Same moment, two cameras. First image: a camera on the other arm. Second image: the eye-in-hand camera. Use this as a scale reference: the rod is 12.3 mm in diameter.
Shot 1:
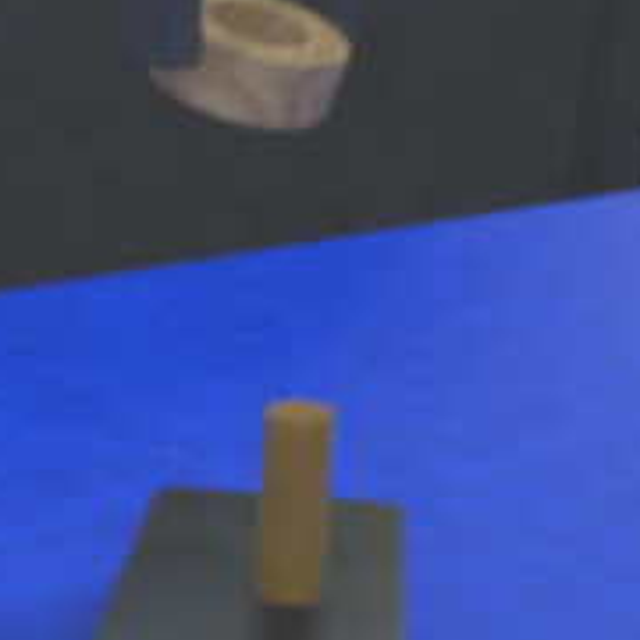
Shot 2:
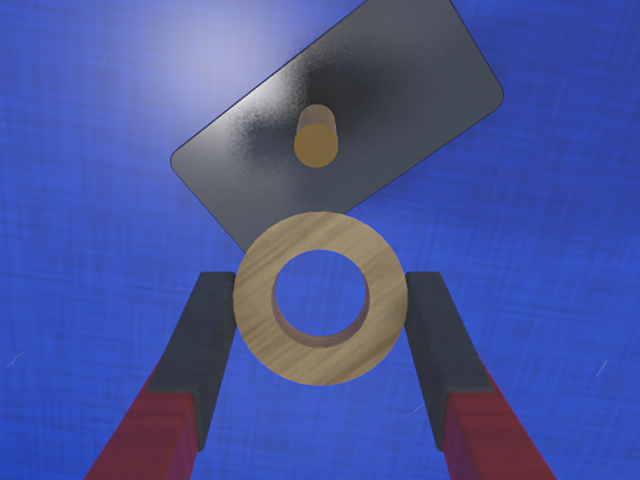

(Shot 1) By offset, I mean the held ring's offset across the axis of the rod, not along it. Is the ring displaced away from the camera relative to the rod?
Yes
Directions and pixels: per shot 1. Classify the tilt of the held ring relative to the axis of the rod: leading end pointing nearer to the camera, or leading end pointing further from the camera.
Further
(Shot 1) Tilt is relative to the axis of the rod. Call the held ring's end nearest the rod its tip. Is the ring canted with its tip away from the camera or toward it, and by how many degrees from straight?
Tip away from the camera, 14°
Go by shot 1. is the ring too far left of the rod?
yes
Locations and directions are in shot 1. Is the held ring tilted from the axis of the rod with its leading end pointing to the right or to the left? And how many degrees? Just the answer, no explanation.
16 deg left
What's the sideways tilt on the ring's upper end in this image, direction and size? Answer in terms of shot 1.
Right, 16°
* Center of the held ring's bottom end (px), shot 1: (236, 86)
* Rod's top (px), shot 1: (300, 411)
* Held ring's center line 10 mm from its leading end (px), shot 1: (255, 29)
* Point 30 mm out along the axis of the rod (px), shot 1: (312, 241)
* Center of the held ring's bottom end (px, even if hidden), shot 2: (320, 291)
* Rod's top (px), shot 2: (316, 146)
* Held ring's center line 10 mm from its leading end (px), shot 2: (320, 298)
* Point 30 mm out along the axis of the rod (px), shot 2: (315, 175)
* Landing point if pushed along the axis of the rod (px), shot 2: (320, 205)
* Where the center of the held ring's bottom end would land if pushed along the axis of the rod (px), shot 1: (223, 390)
